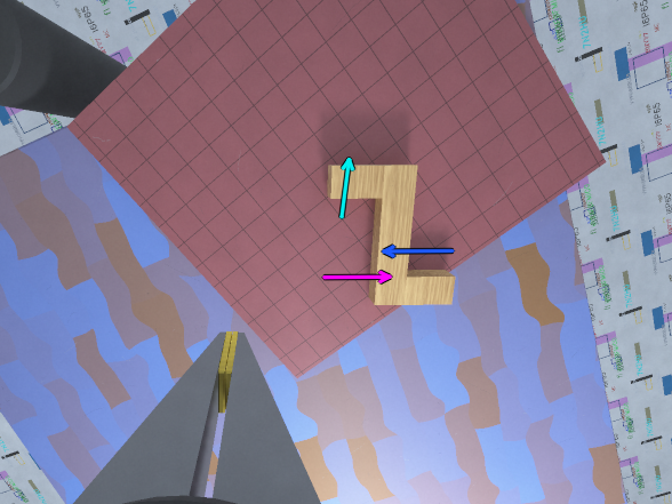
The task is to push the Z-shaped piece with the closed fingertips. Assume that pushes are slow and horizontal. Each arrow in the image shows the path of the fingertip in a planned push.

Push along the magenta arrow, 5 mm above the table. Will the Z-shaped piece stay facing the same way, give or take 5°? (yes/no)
no
